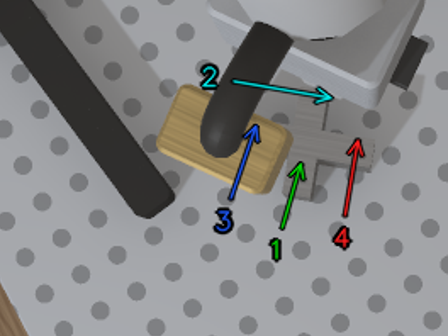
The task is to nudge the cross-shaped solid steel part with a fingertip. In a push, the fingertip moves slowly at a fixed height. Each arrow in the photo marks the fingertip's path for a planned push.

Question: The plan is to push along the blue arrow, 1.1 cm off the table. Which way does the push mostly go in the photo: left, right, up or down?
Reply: up

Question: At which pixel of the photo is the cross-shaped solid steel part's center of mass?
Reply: (306, 145)

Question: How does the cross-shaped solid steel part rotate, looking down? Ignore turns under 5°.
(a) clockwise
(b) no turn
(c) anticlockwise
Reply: a
